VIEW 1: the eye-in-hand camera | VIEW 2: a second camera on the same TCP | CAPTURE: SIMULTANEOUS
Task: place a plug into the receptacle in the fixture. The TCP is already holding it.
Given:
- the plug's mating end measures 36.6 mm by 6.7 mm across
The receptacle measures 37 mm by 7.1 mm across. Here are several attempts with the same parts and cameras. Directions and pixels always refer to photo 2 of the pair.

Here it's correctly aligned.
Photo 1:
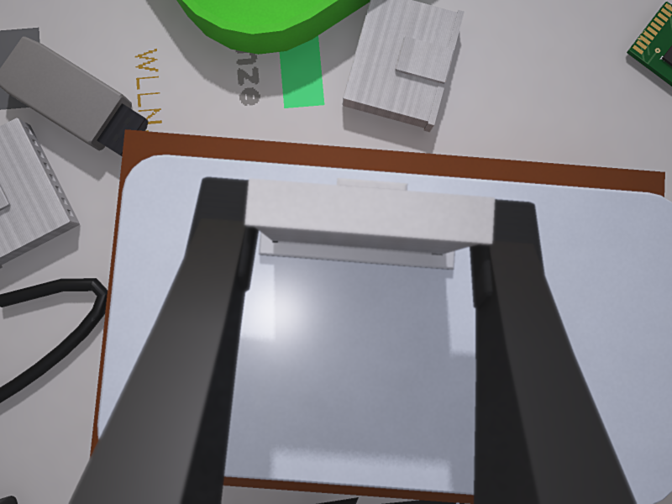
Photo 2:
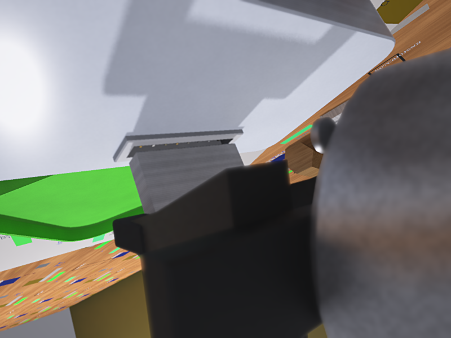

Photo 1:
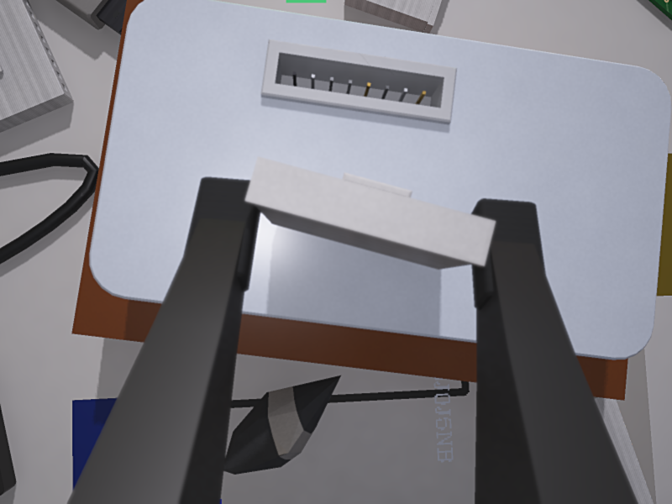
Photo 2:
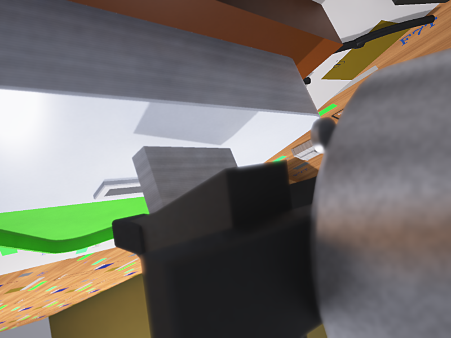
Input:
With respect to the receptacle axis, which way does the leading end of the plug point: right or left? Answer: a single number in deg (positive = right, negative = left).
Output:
-2.3
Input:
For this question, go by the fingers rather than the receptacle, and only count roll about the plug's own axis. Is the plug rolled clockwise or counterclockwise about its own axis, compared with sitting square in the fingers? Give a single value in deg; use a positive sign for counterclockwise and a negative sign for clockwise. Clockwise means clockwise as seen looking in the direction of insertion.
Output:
-10.9
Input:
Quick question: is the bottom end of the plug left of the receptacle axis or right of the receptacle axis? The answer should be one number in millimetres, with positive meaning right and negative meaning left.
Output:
15.0
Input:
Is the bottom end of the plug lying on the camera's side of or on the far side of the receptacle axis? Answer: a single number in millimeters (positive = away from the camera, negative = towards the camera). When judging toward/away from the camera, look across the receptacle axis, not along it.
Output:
-30.3
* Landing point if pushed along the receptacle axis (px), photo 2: (184,147)
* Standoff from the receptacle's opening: 1.5 mm

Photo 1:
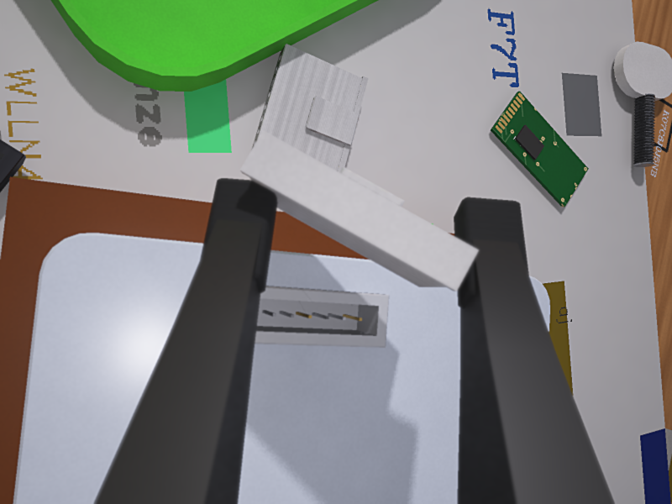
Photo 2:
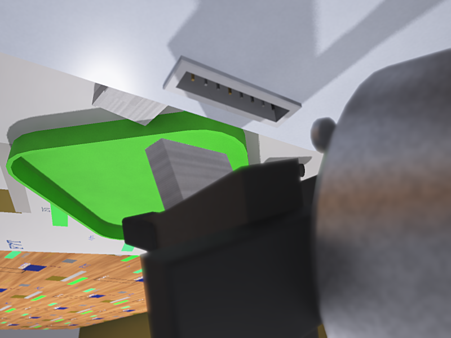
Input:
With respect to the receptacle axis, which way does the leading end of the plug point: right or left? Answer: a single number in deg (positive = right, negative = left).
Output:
-17.2
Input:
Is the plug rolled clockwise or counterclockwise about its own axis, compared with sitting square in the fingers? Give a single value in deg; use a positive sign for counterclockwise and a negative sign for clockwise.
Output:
-24.9
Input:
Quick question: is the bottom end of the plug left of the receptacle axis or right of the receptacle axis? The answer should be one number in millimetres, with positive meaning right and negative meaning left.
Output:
-15.3
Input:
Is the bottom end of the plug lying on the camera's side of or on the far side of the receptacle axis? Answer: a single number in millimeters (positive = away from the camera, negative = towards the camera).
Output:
13.3
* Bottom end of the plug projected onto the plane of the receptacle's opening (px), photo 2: (190,128)
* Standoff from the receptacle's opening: 9.1 mm

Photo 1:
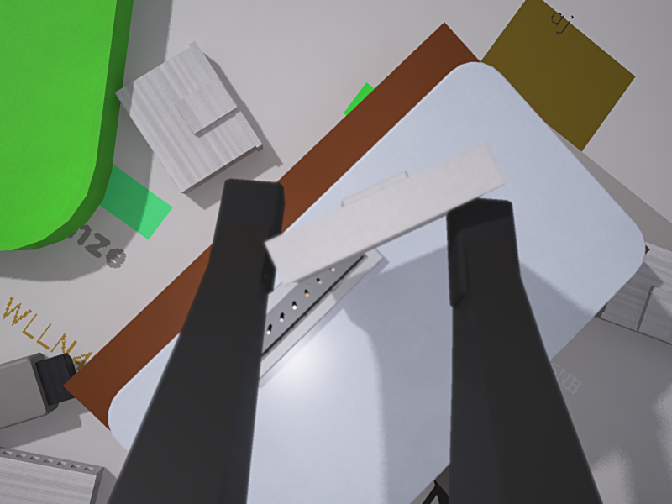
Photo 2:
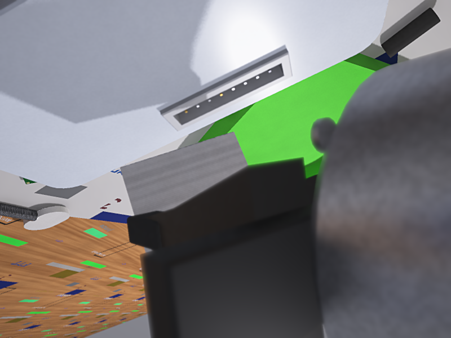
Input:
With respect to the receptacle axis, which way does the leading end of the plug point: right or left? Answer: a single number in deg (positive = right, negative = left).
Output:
-0.9
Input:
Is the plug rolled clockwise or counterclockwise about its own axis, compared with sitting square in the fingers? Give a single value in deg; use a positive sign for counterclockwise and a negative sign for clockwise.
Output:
29.0
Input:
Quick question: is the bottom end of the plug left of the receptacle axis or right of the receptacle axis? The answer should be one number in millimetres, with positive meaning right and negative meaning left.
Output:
-21.1
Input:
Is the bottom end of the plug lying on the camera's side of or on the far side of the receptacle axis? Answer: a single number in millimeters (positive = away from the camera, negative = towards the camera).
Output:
4.5
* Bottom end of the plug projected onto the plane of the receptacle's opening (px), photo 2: (170,126)
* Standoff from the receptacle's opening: 10.2 mm

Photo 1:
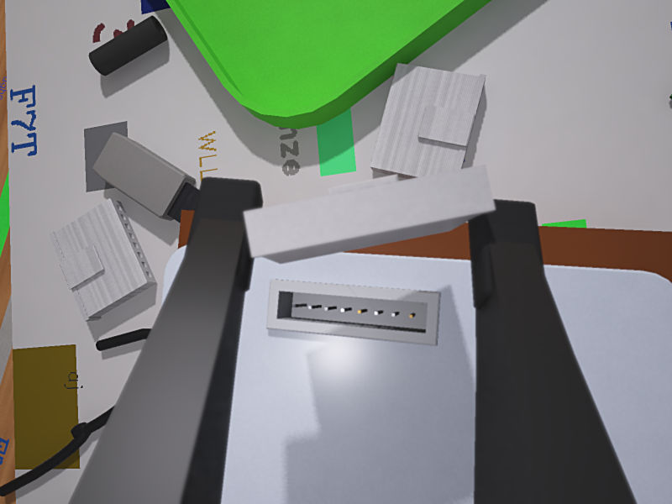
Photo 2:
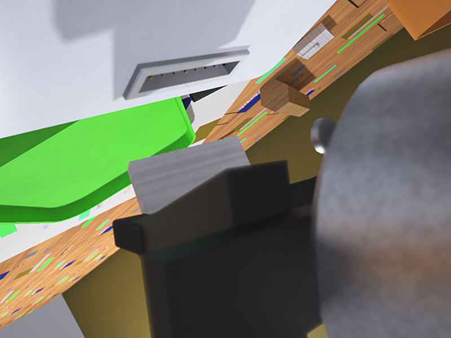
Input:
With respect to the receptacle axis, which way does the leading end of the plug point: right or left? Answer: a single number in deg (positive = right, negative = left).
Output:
9.3
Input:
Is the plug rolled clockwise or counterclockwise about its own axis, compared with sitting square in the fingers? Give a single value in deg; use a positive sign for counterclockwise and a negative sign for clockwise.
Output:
15.4
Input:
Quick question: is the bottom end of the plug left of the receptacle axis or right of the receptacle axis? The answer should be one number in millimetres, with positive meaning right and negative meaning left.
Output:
-15.3
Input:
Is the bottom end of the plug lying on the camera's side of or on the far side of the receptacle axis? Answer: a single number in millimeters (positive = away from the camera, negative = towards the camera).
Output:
10.1
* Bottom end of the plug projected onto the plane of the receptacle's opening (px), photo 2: (159,112)
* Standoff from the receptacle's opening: 15.6 mm

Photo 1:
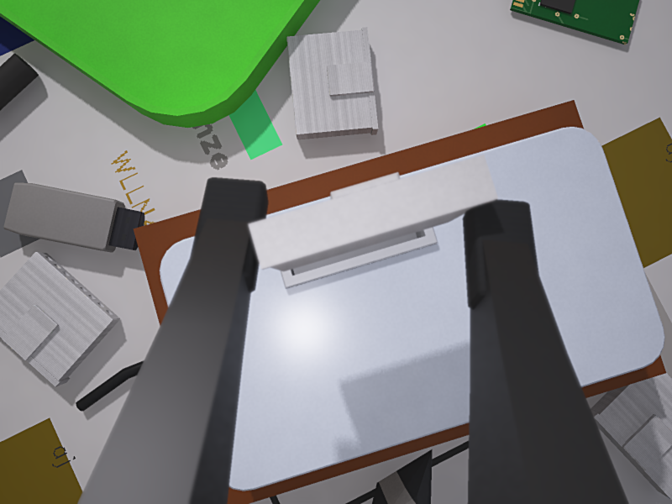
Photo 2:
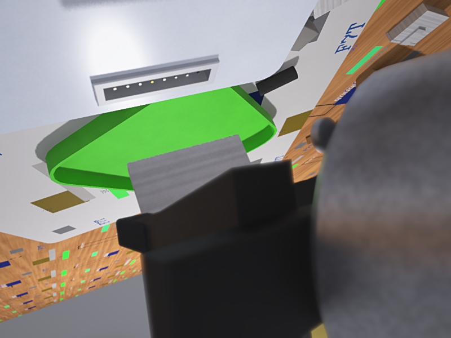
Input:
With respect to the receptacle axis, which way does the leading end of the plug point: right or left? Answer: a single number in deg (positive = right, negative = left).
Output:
-0.1
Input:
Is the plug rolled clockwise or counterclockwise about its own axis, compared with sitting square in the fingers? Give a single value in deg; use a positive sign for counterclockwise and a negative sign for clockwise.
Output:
21.1
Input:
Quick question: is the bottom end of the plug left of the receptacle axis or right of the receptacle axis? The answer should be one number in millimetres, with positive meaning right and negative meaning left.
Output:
0.0
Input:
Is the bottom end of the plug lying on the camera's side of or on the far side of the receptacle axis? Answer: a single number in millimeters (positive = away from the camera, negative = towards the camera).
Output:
0.0
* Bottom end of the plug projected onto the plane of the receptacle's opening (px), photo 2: (159,84)
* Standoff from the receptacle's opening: 26.3 mm
